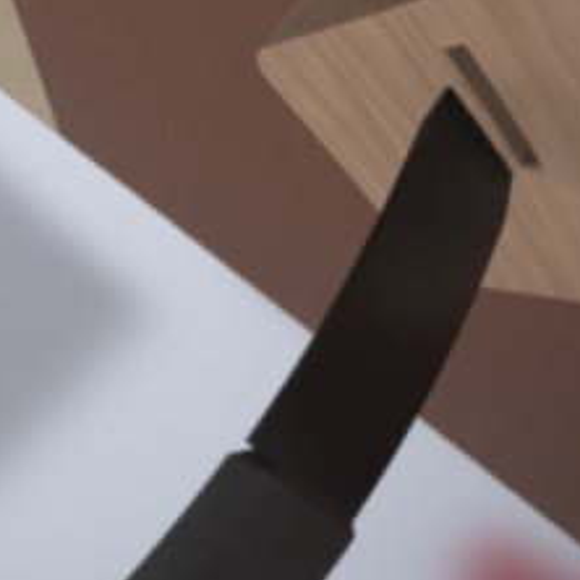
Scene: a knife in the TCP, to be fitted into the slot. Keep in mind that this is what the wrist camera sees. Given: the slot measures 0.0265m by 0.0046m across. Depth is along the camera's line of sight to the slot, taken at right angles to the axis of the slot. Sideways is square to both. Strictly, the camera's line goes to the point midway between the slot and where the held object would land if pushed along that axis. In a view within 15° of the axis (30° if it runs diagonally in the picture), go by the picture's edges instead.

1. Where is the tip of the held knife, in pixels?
[481, 131]
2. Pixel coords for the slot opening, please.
[494, 111]
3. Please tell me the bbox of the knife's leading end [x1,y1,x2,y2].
[445, 85, 513, 173]
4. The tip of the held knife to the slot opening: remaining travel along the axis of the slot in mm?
2.0 mm
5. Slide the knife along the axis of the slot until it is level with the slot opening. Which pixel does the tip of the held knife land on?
[486, 122]
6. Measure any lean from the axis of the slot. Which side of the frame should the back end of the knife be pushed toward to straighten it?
Left
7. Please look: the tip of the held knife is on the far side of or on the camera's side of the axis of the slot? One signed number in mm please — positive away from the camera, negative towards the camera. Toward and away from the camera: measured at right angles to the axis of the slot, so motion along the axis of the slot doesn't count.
3.5
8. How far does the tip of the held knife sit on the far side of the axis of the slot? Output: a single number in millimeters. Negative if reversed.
3.5
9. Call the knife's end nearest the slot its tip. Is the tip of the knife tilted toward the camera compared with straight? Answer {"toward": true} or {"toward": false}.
{"toward": false}
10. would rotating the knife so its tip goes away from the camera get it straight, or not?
no
